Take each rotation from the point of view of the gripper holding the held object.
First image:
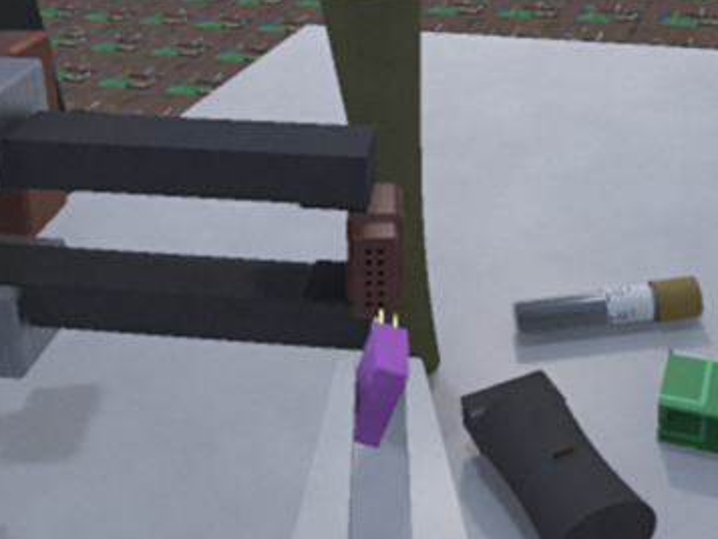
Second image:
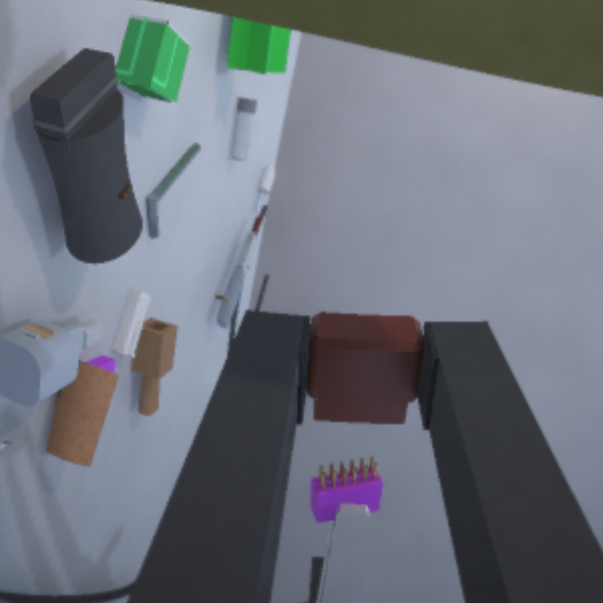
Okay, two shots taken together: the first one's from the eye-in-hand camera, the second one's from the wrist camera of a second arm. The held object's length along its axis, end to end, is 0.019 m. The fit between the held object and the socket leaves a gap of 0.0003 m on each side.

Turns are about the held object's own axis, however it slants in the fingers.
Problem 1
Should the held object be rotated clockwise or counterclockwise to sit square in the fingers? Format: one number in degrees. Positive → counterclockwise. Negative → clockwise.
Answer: 19

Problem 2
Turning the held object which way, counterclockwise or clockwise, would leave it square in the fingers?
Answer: counterclockwise
